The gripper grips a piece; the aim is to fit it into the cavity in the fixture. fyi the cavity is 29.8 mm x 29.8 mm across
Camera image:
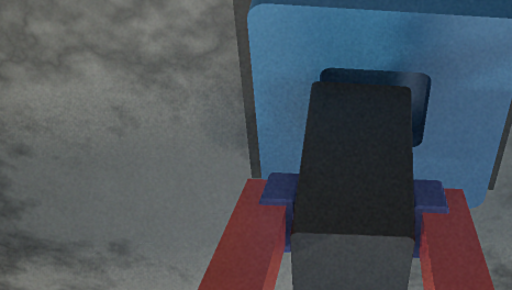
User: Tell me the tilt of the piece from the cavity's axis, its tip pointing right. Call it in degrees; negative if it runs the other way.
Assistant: 0

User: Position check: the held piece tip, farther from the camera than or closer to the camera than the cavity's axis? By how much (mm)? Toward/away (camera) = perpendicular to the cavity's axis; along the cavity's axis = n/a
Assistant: farther, 3 mm

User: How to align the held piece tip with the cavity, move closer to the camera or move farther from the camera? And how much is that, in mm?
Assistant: closer, 3 mm
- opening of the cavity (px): [373, 109]
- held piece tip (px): [359, 118]
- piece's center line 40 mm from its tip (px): [352, 241]
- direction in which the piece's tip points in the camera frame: [0.00, -0.65, 0.76]
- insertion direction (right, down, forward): [0.00, -0.66, 0.75]
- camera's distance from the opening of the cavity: 18.4 cm
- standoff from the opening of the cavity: 0 mm
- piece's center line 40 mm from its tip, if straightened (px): [352, 241]
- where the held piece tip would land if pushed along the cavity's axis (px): [359, 117]
